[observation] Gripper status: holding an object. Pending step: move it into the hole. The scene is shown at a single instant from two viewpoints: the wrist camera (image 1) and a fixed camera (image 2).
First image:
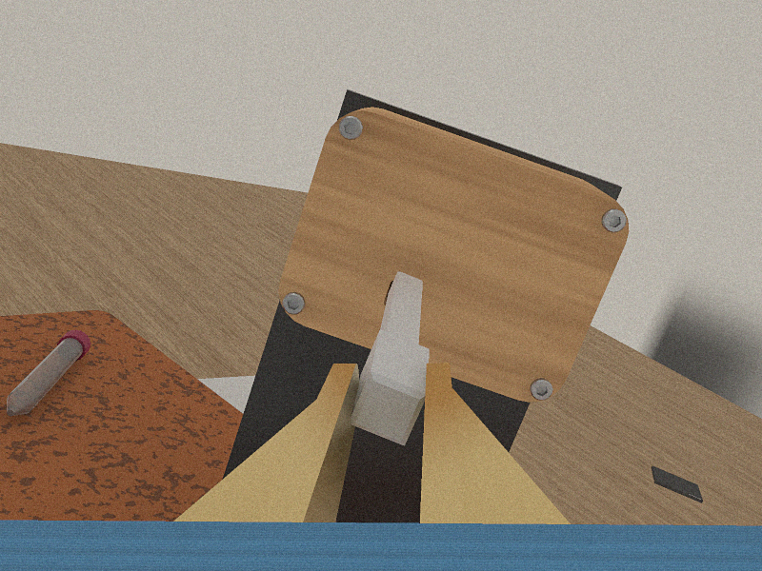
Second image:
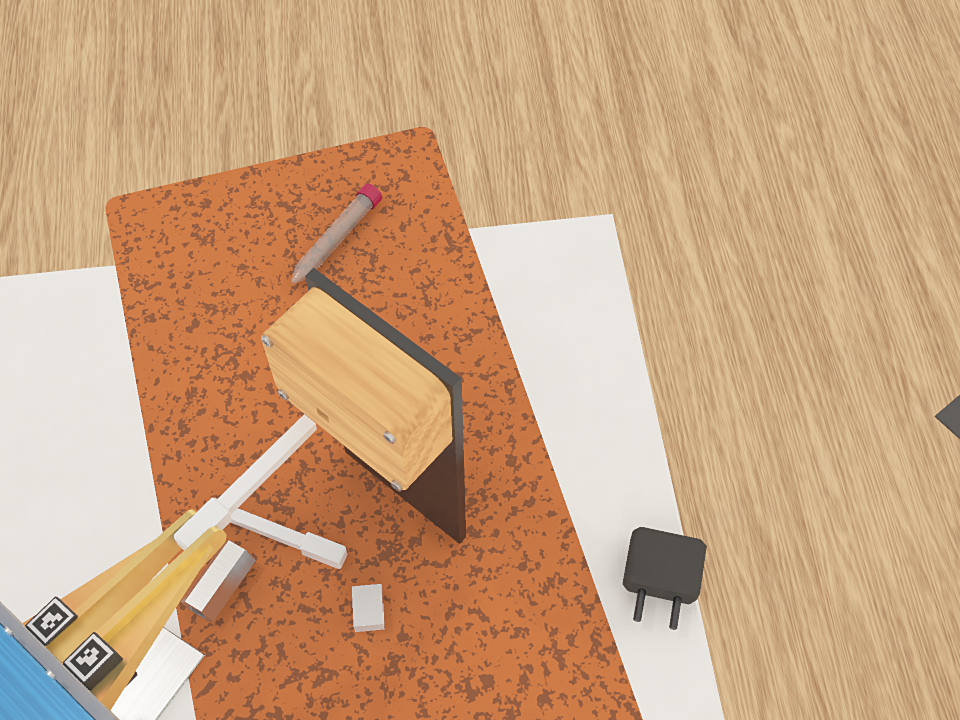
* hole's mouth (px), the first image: (400, 296)
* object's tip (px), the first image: (405, 288)
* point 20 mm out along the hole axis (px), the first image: (396, 318)
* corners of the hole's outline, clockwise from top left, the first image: (391, 279), (417, 288), (408, 313), (382, 304)
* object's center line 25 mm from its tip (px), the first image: (401, 316)
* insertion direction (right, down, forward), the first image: [0.07, -0.25, 0.97]
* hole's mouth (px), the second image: (322, 415)
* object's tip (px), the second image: (310, 422)
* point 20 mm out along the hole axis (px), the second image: (291, 445)
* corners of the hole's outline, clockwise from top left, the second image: (315, 406), (327, 416), (329, 423), (317, 414)
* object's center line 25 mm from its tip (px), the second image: (271, 460)
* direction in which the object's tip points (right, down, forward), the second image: [0.64, -0.67, 0.38]
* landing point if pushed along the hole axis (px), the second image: (321, 410)
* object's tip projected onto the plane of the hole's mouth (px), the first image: (406, 281)
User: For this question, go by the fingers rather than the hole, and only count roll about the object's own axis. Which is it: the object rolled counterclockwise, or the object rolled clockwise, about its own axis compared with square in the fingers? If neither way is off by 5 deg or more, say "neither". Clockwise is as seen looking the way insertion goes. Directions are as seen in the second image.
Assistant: clockwise
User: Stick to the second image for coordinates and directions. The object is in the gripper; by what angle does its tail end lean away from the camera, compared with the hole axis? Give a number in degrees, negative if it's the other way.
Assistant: 0
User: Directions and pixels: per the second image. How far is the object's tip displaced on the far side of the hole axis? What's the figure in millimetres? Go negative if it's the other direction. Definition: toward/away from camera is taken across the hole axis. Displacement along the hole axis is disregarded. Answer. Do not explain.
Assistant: -4.4
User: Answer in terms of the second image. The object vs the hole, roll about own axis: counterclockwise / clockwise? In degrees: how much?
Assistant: 3 deg clockwise
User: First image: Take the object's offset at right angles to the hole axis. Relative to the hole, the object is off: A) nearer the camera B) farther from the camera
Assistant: A
